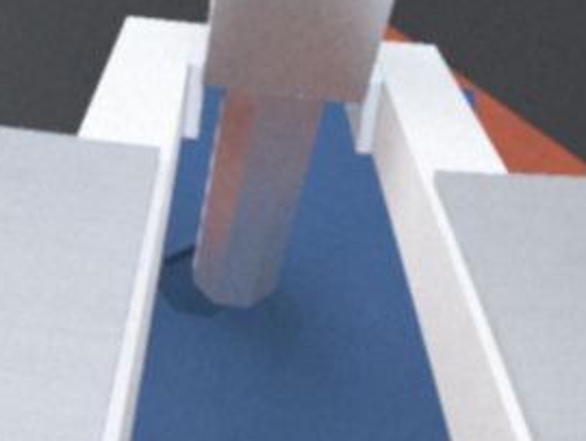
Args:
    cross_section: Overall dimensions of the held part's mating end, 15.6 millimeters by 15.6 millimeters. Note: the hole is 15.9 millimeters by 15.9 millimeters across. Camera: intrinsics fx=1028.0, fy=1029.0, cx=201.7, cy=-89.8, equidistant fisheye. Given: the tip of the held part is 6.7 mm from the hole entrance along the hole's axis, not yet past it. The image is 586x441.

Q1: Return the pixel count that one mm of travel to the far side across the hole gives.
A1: 4.3
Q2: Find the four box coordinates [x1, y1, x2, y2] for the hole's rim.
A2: [157, 246, 240, 316]
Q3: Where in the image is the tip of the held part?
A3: [234, 272]
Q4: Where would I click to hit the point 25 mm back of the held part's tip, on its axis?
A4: [252, 190]
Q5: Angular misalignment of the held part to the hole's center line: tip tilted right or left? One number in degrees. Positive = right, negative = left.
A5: -2
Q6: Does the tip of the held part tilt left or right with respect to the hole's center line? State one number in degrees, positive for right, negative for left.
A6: -2
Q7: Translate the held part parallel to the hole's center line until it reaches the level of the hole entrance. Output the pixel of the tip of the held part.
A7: [231, 289]
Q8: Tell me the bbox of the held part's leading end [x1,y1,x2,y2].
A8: [193, 240, 274, 306]
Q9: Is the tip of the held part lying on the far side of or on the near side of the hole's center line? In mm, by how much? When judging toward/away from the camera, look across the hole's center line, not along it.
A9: 1.0 mm to the near side
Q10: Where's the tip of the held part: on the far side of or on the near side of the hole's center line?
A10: Near side
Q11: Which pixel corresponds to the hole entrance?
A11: [199, 280]
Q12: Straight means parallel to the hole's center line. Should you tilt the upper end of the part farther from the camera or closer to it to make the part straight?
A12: closer
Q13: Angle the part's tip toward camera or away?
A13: away
